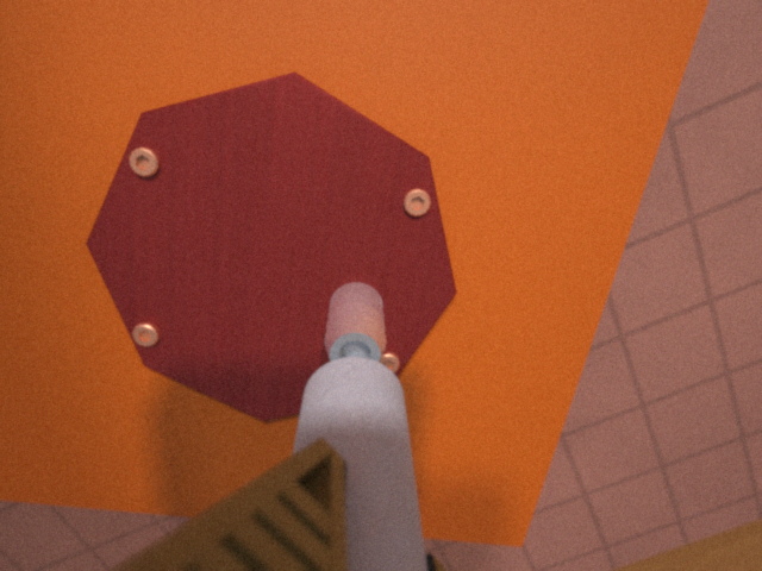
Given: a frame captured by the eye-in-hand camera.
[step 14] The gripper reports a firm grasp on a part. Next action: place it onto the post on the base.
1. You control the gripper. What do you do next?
It's lined up and straight, so push it straight on.
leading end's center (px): (353, 400)
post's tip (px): (355, 355)
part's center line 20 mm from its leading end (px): (351, 479)
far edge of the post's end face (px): (354, 377)
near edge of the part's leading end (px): (355, 356)
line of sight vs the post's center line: 29°
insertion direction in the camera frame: [-0.03, -0.37, 0.93]
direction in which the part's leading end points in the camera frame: [-0.03, -0.37, 0.93]
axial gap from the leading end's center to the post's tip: 16.6 mm
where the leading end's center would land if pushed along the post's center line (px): (355, 355)
